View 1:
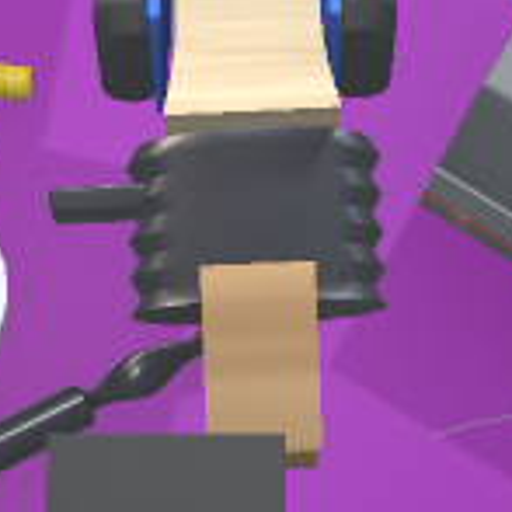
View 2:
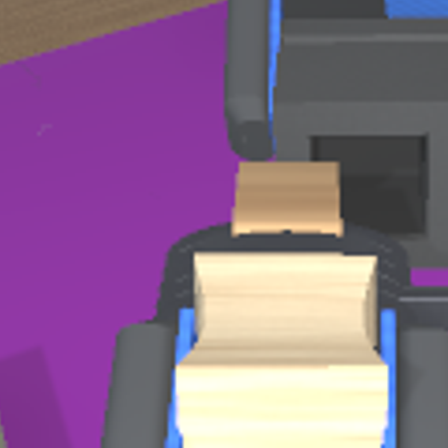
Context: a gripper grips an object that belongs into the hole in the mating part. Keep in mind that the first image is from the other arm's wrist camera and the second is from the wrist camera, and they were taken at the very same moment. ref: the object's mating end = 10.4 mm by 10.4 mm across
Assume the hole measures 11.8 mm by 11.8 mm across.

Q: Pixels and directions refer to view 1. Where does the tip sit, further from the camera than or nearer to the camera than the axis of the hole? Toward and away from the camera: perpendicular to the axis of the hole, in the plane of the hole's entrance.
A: Further
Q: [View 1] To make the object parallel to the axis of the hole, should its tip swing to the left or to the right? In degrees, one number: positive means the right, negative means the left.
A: -2
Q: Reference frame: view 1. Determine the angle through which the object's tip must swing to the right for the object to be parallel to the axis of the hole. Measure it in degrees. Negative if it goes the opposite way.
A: -2
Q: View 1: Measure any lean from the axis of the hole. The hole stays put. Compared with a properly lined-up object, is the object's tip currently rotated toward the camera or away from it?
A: The tip is rotated 8° away from the camera.
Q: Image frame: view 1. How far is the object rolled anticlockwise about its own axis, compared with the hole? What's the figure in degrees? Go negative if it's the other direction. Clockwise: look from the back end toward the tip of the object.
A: -2
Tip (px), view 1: [264, 462]
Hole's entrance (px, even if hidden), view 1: [170, 467]
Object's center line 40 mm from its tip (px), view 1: [248, 43]
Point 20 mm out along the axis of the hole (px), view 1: [172, 264]
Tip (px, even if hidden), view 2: [288, 206]
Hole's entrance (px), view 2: [369, 189]
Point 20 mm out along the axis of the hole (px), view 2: [370, 290]
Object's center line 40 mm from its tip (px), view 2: [284, 387]
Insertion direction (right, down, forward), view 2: [-0.01, -0.61, 0.79]
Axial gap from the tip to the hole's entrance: 1.0 mm
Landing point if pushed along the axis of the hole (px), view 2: [289, 201]
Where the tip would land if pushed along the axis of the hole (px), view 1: [264, 472]
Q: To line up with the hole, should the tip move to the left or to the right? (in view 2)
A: Right
